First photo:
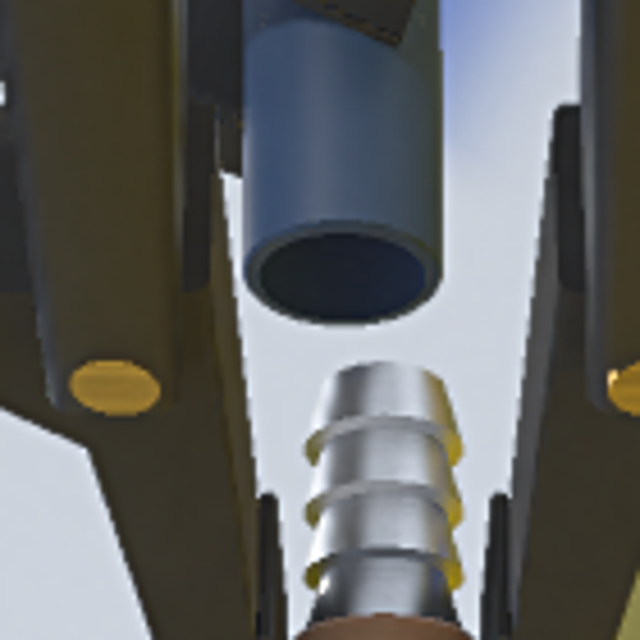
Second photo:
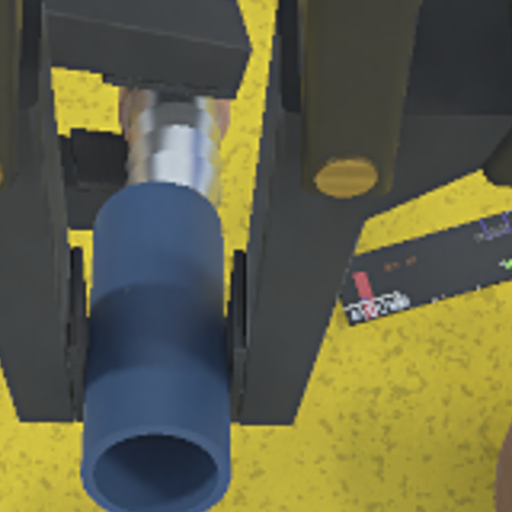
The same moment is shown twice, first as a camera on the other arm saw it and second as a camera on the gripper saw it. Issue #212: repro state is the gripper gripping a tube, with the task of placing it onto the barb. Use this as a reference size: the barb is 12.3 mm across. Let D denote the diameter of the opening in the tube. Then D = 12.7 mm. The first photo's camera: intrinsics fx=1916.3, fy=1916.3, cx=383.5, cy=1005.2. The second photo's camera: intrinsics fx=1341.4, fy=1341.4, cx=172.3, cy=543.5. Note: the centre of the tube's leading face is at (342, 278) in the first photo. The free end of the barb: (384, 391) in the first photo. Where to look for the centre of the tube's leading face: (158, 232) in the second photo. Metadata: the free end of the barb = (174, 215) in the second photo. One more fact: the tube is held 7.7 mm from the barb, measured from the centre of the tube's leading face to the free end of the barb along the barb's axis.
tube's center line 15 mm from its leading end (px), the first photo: (343, 97)
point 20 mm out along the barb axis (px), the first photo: (384, 150)
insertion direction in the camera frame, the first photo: [0.00, 0.99, -0.15]
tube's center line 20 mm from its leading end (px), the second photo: (157, 351)
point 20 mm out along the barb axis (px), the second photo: (174, 328)
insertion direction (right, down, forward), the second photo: [0.00, -0.79, 0.61]
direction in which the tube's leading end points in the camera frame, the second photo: [0.00, -0.79, 0.61]
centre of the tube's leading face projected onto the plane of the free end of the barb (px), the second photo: (158, 191)
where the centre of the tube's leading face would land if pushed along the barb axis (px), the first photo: (342, 374)
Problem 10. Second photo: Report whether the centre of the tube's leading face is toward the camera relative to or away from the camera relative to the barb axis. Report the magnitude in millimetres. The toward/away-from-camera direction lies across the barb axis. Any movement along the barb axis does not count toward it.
toward, 3.7 mm
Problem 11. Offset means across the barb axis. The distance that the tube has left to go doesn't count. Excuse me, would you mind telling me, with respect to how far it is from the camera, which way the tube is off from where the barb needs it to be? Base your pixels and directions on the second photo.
Too near the camera
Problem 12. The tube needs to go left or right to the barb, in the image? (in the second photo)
Right
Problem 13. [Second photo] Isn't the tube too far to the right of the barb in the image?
No
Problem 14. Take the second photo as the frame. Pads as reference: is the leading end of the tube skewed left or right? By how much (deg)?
0.0°
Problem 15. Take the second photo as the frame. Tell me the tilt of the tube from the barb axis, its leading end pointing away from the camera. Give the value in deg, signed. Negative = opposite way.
0.0
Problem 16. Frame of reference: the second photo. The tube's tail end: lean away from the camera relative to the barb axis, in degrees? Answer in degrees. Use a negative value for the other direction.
0.0
